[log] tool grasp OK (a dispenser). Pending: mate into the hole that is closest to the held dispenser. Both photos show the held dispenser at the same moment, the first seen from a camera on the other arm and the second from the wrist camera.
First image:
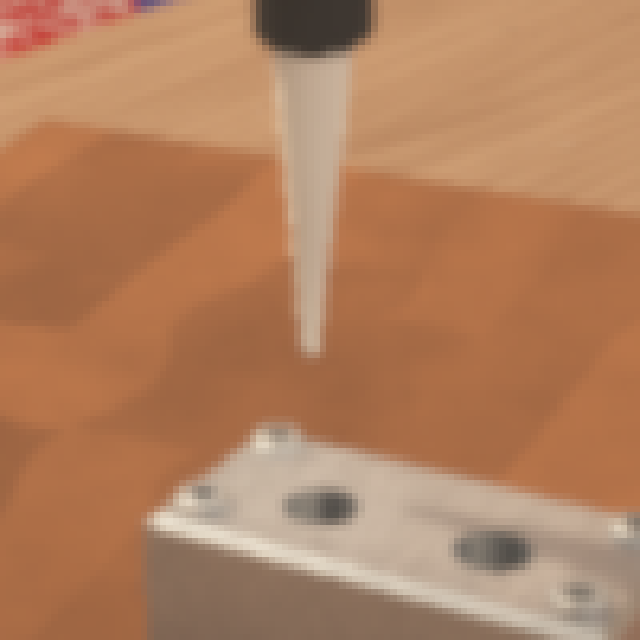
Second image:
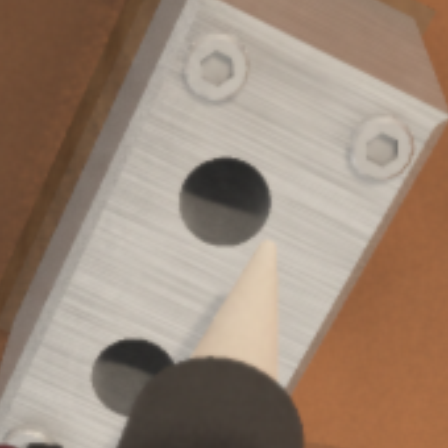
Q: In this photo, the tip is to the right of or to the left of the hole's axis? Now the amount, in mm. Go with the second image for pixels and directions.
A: 4 mm right
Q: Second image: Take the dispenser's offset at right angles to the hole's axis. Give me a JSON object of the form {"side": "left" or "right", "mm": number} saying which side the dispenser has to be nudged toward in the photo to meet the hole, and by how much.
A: {"side": "left", "mm": 4}
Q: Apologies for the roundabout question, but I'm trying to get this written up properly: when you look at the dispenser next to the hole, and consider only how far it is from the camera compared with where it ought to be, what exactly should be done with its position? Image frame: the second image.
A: Move it farther from the camera
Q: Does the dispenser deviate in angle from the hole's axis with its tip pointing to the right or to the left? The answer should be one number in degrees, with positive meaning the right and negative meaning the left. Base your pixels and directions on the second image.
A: +6
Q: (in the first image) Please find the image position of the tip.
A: (310, 351)
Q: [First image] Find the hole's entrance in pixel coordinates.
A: (322, 506)
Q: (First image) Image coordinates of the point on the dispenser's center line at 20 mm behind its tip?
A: (311, 203)
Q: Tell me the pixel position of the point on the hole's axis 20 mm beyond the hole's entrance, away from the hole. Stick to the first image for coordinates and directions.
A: (324, 361)
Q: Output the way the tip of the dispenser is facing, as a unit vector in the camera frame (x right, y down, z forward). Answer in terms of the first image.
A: [0.01, 0.85, 0.53]
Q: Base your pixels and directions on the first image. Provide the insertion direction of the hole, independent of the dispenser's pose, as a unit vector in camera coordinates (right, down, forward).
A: [0.00, 0.90, 0.44]
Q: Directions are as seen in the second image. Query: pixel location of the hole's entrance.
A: (224, 202)
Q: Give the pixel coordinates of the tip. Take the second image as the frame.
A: (267, 249)
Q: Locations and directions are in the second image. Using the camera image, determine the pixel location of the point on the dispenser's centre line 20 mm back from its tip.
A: (245, 329)
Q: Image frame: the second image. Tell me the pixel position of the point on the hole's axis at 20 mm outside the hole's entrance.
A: (223, 269)
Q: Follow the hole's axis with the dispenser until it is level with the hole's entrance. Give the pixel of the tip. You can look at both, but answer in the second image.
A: (264, 186)
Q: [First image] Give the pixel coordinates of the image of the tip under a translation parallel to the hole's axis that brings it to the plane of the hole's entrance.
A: (308, 490)
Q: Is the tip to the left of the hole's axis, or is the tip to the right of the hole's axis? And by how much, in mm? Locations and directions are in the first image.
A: 2 mm left
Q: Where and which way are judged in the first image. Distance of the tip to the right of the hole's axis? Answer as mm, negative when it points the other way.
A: -2
